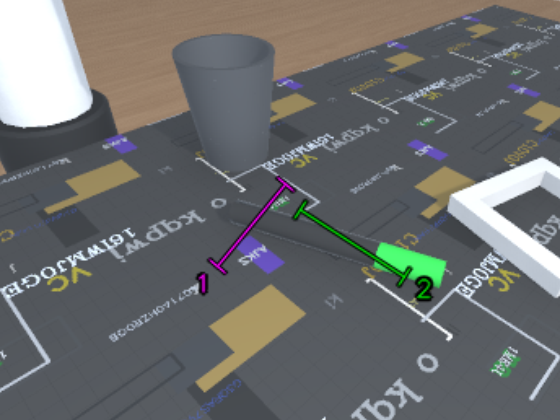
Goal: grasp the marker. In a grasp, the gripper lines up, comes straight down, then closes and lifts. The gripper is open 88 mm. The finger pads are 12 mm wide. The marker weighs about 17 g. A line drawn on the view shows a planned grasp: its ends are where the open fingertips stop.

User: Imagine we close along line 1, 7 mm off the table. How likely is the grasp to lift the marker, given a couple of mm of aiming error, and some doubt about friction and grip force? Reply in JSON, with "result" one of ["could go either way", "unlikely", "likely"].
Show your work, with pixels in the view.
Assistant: Open fingertips: (217, 266) and (285, 184)
Way in: clear.
The fingers overlap it by 9 mm from their tips.
Width at the pads: 14 mm
Once gripped, the pads press on it head-on.
Weight: about 17 g
Center of mass: (333, 241), 55 mm horizontally from the middle of where it's gripped
The pads can hold that.
Answer: {"result": "likely"}
